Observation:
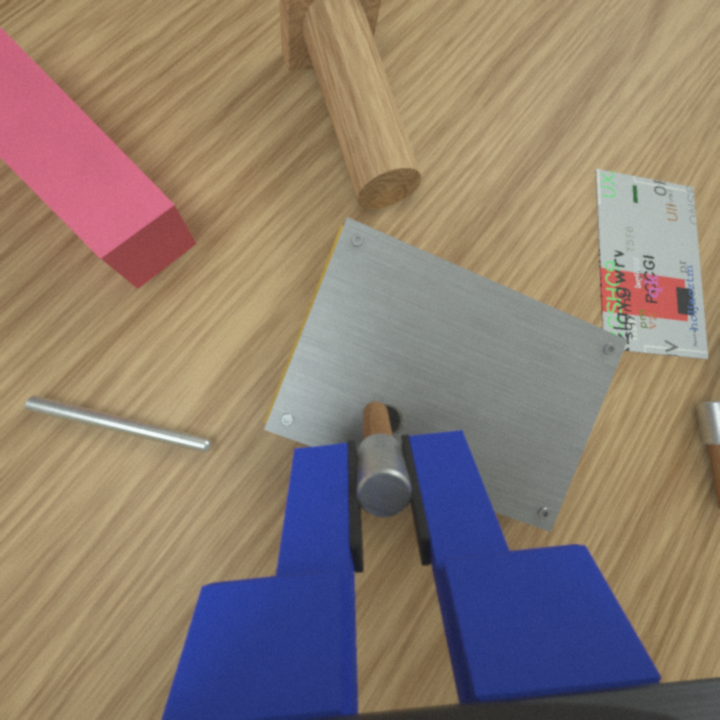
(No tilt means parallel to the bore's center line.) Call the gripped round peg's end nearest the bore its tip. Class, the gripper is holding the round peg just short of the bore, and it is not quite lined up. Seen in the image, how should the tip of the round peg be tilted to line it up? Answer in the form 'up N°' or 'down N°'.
down 11°
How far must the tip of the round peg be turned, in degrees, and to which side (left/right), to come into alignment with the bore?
5 degrees, left
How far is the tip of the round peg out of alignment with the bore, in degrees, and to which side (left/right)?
5 degrees, right
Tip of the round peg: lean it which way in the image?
Left
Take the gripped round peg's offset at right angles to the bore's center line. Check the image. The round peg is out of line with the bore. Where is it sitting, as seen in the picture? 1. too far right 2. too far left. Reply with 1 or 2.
2
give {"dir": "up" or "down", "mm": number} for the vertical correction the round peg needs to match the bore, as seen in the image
{"dir": "down", "mm": 3}
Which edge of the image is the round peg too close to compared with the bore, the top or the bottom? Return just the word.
top
